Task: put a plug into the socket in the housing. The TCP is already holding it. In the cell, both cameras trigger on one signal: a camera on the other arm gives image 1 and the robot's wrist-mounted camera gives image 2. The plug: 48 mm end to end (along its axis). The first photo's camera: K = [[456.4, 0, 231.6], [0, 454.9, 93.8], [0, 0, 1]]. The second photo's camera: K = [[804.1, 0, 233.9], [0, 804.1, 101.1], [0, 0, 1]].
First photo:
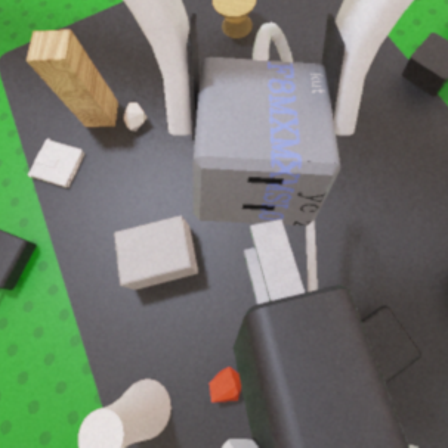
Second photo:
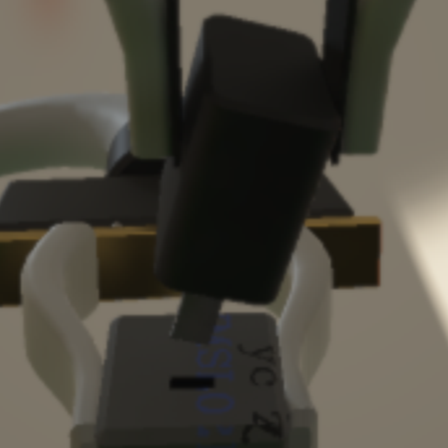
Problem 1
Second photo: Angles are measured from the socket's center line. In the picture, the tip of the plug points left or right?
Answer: left
